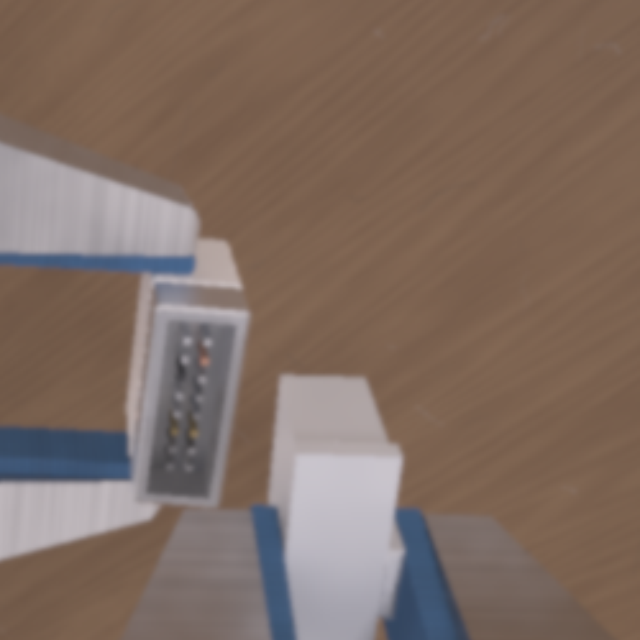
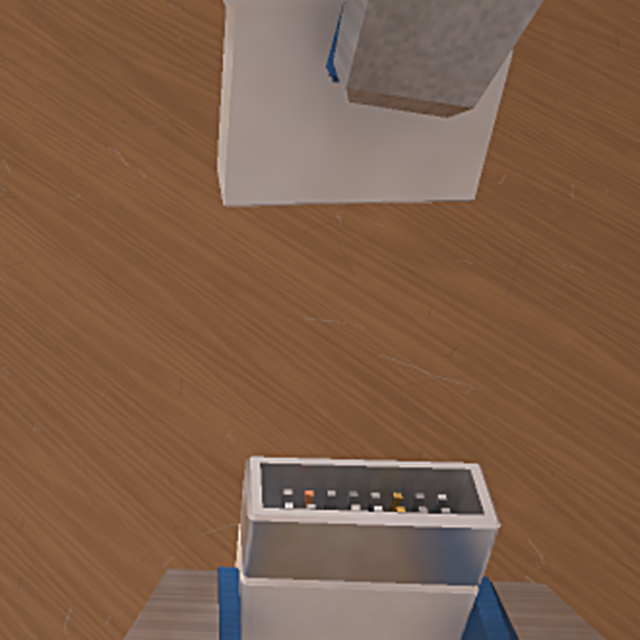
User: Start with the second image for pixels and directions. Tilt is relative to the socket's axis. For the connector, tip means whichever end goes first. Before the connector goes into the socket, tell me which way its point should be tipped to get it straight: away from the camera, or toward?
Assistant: Toward

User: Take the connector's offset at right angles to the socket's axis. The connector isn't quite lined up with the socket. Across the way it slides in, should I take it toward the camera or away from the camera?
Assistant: toward

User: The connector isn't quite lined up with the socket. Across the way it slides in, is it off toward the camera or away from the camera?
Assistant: away

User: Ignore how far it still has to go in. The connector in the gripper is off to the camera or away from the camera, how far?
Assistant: Away from the camera, 6 mm.

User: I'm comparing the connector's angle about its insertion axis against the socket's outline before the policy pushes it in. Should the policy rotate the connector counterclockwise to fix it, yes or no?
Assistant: No.

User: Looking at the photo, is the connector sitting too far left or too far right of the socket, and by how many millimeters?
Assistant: Too far left, 7 mm
